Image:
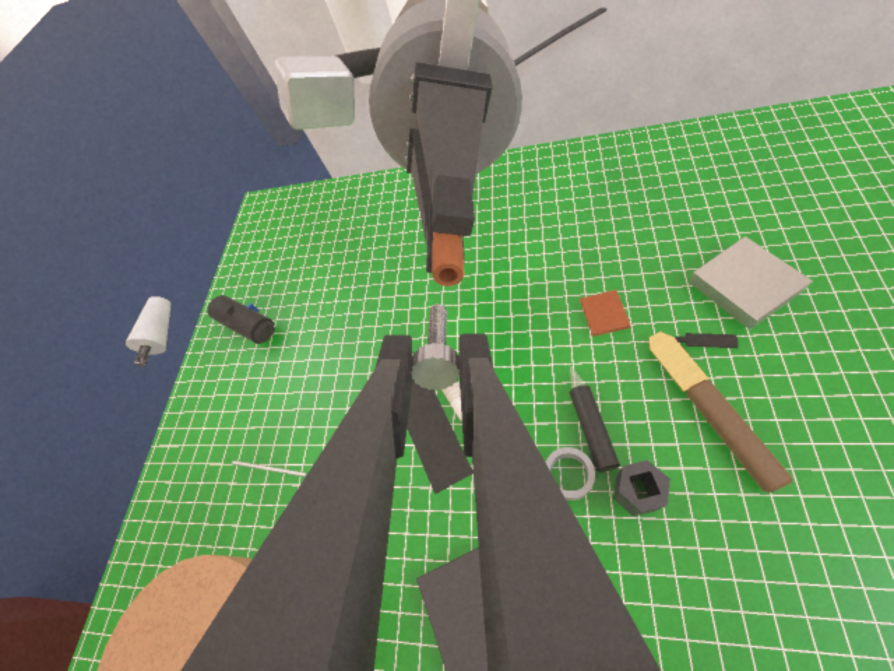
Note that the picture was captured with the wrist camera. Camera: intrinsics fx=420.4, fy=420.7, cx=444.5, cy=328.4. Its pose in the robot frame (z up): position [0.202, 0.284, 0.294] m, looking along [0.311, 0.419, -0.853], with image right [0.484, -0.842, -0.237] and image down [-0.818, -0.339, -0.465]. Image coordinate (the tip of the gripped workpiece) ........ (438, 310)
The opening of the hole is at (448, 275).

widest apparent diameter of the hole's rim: 19 px
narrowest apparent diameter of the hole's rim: 14 px
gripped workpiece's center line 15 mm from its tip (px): (436, 341)
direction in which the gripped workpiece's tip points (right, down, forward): [0.02, -0.67, 0.74]
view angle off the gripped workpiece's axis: 40°
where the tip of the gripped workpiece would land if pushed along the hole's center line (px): (438, 289)
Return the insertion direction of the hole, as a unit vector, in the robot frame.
[0.82, 0.54, -0.20]
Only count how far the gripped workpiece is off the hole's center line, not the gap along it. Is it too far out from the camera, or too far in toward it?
Too far out from the camera, 6 mm.
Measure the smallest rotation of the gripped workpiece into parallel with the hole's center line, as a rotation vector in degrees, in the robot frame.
[4, -6, 0]
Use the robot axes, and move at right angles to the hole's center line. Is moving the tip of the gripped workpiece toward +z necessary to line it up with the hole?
yes
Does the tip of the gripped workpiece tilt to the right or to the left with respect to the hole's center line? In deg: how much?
1° right
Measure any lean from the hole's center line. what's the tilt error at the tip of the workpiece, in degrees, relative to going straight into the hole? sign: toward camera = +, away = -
-7°
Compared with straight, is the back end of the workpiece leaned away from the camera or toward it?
Toward the camera
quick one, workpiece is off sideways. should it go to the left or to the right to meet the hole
to the right
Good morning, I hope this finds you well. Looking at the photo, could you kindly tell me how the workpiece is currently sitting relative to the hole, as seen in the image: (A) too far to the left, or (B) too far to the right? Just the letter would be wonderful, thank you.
A
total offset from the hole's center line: 7 mm
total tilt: 7°
